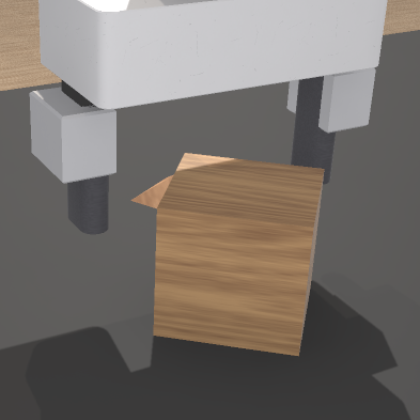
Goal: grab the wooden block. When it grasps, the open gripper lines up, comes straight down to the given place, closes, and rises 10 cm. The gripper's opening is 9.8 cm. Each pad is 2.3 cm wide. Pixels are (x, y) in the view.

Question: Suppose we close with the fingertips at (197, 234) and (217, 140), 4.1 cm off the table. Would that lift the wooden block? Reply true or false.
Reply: false
